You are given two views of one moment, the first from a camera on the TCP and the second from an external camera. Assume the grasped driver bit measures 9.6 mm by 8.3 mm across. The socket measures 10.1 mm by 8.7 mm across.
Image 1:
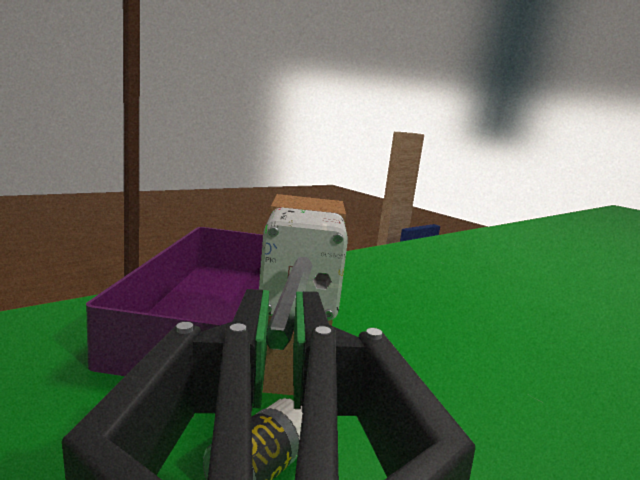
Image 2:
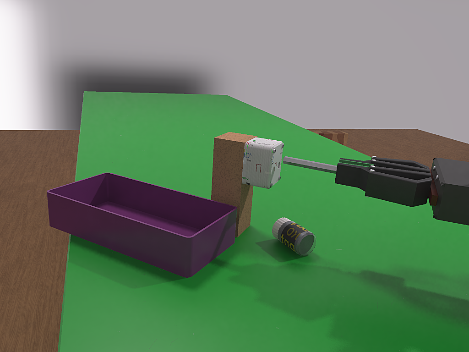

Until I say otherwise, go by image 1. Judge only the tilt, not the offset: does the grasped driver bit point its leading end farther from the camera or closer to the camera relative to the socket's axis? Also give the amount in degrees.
farther, 0.4°
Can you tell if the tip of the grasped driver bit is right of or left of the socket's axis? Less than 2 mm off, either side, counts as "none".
left
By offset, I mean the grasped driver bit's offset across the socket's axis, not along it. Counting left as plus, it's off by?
10.4 mm
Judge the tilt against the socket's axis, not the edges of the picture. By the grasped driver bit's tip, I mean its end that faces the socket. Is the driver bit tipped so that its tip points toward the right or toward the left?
Its tip points toward the right.
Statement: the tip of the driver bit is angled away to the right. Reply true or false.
true
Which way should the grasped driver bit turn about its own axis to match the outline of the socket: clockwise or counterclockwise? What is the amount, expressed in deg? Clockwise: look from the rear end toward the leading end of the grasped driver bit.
clockwise, 2.4°
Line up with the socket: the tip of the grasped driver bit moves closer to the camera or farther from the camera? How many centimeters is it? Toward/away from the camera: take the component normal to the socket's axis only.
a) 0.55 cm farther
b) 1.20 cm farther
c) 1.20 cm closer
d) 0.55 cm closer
b
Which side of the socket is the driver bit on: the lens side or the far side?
the lens side
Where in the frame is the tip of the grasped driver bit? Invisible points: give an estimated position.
(303, 264)
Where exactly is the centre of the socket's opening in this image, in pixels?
(322, 281)
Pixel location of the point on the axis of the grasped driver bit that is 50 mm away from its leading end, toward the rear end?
(289, 302)
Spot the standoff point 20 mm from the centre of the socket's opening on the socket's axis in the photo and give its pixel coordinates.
(322, 295)
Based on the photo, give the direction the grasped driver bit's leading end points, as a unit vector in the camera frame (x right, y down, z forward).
[0.07, -0.26, 0.96]
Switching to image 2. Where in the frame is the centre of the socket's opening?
(279, 165)
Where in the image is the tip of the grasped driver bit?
(284, 159)
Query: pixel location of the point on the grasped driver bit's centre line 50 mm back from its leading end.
(323, 167)
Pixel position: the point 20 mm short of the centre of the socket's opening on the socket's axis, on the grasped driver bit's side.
(294, 167)
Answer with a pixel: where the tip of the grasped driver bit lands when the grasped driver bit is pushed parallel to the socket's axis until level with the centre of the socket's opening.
(277, 158)
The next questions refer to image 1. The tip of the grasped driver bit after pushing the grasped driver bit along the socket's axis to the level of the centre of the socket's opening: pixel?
(303, 259)
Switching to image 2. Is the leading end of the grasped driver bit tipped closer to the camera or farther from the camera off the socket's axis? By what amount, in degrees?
farther, 4.2°
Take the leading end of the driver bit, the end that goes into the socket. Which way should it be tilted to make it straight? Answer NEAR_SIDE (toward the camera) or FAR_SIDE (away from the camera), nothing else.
NEAR_SIDE
